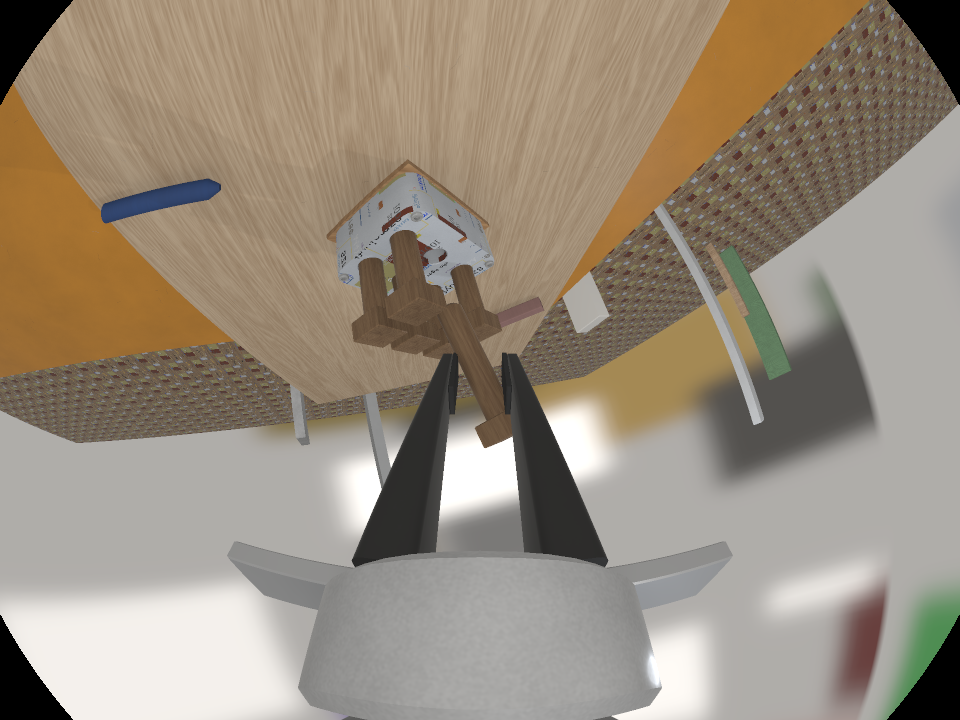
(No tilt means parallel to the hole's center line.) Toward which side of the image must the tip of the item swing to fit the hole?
Right
